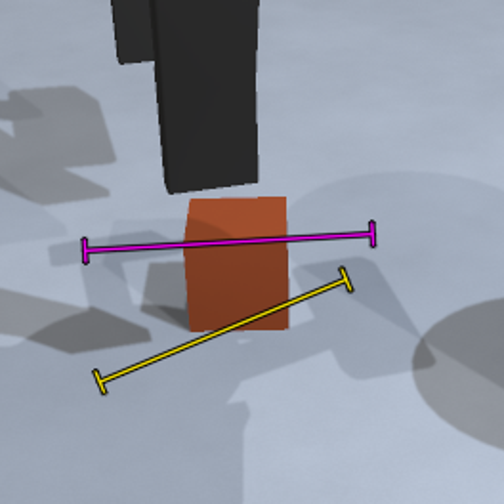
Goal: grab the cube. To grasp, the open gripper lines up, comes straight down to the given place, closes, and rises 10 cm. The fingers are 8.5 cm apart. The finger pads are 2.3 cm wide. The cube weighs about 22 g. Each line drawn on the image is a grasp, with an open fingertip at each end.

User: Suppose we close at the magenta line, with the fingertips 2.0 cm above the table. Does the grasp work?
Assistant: Yes
